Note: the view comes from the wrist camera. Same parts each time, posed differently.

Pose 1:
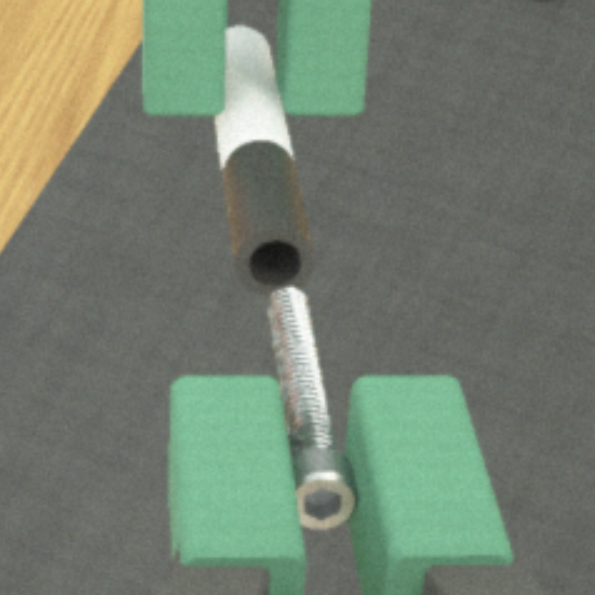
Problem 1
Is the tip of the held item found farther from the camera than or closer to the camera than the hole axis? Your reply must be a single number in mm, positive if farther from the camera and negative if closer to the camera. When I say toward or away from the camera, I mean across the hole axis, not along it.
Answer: -0.2
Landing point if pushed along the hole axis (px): (279, 260)

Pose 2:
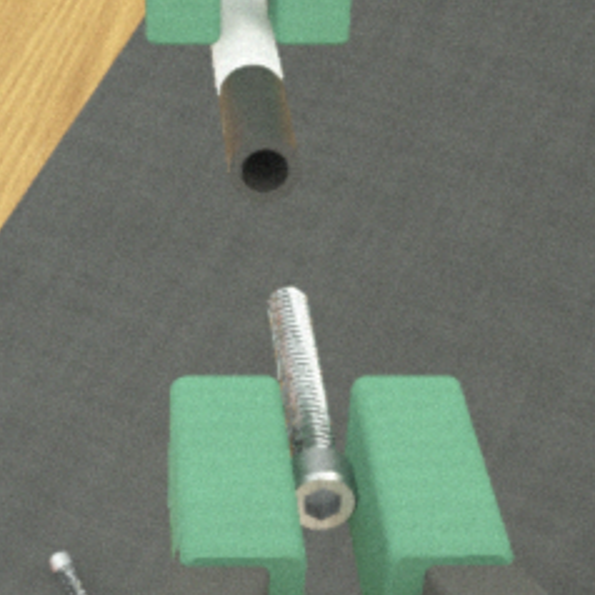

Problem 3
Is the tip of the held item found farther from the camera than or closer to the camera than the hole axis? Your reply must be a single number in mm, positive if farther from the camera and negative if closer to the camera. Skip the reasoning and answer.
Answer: 0.0
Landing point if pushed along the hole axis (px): (264, 170)

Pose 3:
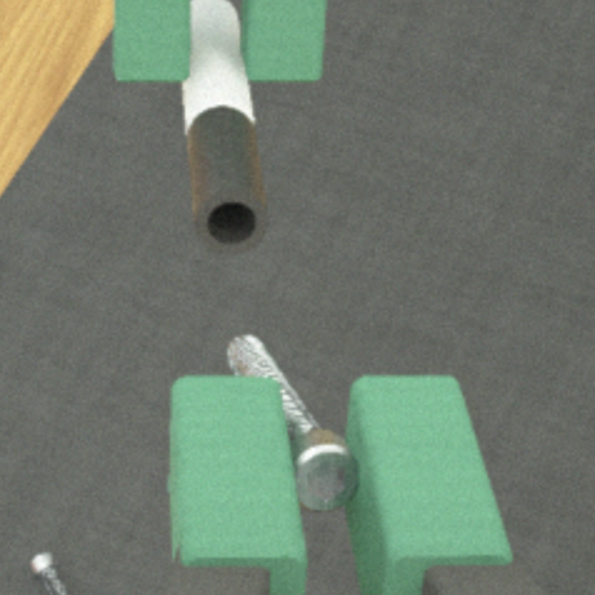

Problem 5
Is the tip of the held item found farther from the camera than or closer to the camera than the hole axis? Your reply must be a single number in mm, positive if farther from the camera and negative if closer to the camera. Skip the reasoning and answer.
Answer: +1.8
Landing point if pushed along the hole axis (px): (231, 237)
